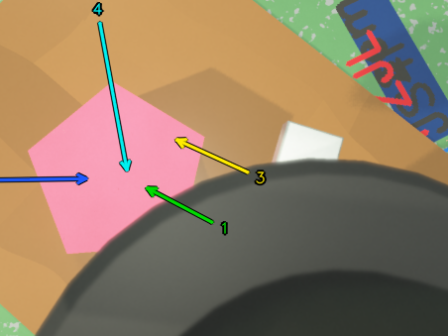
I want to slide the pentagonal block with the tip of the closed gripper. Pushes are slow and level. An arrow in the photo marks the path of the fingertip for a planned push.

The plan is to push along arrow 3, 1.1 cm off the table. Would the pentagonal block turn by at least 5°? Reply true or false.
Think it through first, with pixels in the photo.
The push goes from (247, 172) to (177, 139).
In the photo, it goes mostly left.
The center of mass is at (122, 175).
The push's line passes above the center of mass.
Pushing left, above the center of mass, turns it counterclockwise.
Answer: true
